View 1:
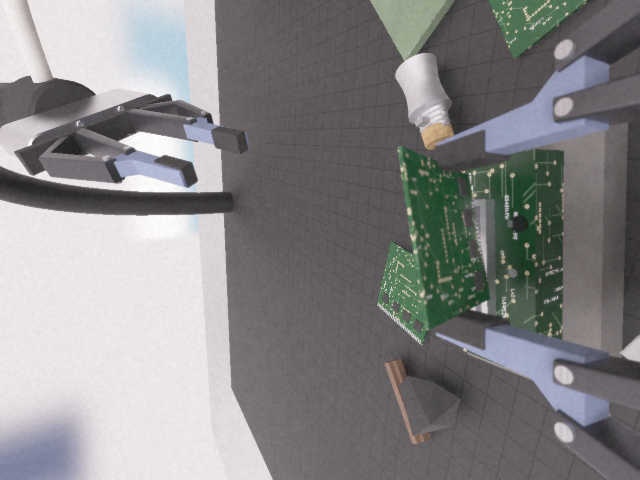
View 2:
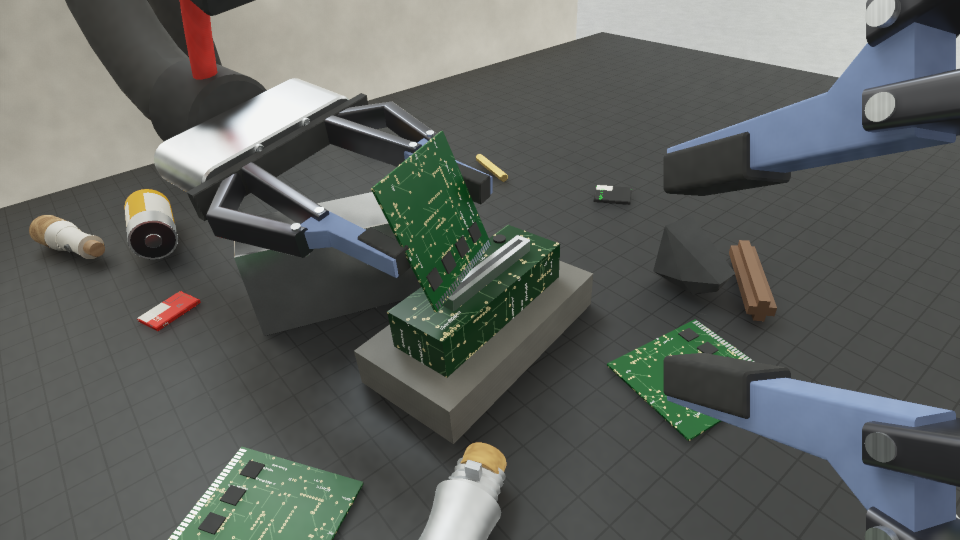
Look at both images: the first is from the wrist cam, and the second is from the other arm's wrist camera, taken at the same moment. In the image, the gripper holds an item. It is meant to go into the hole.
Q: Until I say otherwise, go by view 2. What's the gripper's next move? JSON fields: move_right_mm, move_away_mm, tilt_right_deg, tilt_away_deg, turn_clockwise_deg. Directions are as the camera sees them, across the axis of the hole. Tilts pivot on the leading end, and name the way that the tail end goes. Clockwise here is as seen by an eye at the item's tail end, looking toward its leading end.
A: {"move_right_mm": 12.4, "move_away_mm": 11.1, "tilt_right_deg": 18, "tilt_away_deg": -7, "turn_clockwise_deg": 11}
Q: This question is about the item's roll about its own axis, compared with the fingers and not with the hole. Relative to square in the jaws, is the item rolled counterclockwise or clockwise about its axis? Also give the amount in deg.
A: counterclockwise, 9.3°
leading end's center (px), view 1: (478, 236)
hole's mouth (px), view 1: (477, 268)
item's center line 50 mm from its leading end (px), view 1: (436, 235)
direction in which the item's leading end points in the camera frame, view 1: [0.66, 0.00, 0.75]
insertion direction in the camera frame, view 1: [0.86, -0.11, 0.50]
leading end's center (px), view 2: (465, 276)
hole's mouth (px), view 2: (487, 265)
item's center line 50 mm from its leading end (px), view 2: (425, 192)
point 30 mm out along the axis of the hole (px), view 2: (485, 217)
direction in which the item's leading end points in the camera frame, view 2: [0.36, 0.81, 0.46]
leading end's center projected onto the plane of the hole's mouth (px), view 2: (465, 279)
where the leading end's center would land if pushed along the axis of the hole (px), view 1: (480, 235)
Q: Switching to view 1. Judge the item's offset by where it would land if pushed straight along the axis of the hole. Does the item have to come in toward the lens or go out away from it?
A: out
